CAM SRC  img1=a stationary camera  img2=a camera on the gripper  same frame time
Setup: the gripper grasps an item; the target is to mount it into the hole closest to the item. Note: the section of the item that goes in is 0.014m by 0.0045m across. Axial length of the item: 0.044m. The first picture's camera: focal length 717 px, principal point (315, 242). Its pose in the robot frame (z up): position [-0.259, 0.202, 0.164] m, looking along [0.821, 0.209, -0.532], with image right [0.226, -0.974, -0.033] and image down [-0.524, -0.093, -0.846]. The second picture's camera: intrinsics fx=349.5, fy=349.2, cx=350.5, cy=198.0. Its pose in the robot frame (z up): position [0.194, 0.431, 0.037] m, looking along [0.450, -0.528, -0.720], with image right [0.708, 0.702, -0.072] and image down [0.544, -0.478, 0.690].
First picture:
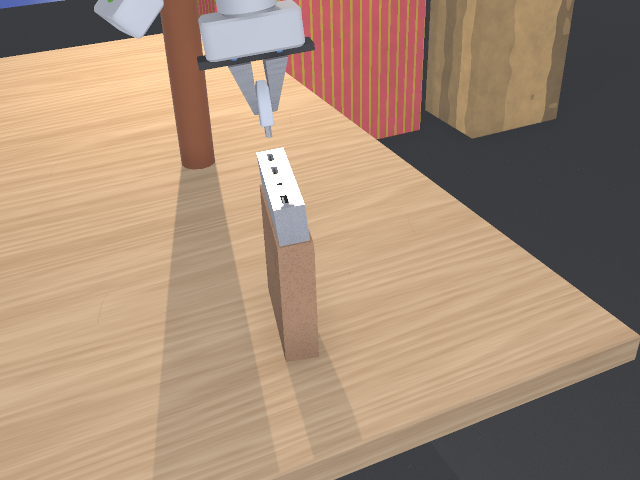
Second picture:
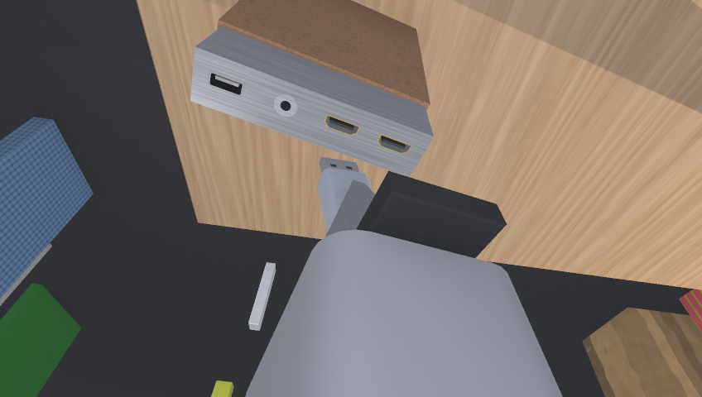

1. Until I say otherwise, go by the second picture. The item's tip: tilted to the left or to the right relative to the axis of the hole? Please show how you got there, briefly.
Tip at (336, 163)
10 mm back along its center line: (342, 182)
If it were straight, that would be at (334, 179)
The difference has a component of 7.9 px to the right
At about 2.84 px/mm, that's 7.9 / 2.84 = 2.8 mm
Its back end leans asin(2.8 / 10) = 16° that way, so its tip points to the left
Answer: left
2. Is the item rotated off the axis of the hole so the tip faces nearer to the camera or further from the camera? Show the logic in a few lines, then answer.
Tip at (336, 163)
10 mm back along its center line: (342, 182)
If it were straight, that would be at (334, 179)
The difference has a component of 2.3 px further from the camera
At about 2.28 px/mm, that's 2.3 / 2.28 = 1.0 mm
Its back end leans asin(1.0 / 10) = 6° that way, so its tip points nearer to the camera
Answer: nearer
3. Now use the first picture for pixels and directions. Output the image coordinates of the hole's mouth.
(274, 170)
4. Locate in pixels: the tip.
(269, 136)
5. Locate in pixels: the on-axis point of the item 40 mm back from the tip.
(261, 85)
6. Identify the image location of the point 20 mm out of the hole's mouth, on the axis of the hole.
(271, 148)
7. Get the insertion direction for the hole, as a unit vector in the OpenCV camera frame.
[0.12, 0.83, 0.54]
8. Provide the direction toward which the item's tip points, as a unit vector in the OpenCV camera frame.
[0.14, 0.95, 0.27]
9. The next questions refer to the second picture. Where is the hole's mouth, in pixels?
(341, 126)
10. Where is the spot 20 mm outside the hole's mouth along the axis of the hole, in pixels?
(338, 149)
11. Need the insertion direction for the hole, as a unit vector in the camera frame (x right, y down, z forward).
[0.04, -0.63, 0.78]
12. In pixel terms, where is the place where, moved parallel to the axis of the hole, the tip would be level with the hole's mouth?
(341, 126)
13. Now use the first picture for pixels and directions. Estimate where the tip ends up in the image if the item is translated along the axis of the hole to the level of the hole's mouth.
(274, 170)
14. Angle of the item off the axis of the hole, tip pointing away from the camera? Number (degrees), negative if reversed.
-17
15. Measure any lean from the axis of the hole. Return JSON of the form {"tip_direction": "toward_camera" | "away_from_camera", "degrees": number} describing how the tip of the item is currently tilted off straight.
{"tip_direction": "toward_camera", "degrees": 17}
